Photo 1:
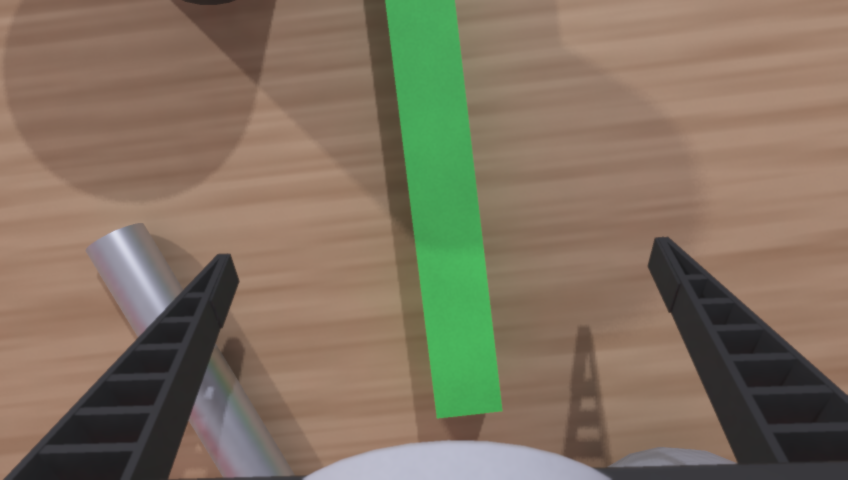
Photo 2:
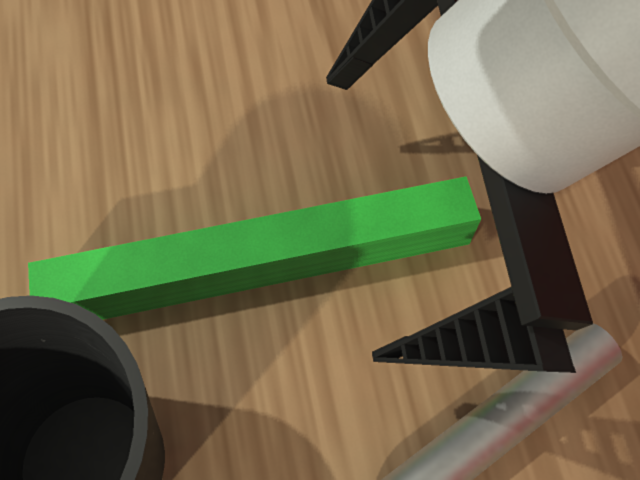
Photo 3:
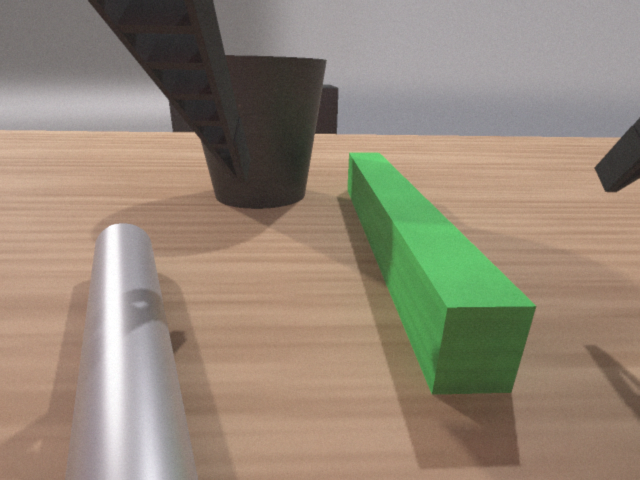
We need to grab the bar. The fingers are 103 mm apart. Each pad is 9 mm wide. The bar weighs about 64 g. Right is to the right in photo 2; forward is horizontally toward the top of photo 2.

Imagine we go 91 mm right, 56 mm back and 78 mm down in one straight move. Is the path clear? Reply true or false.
false
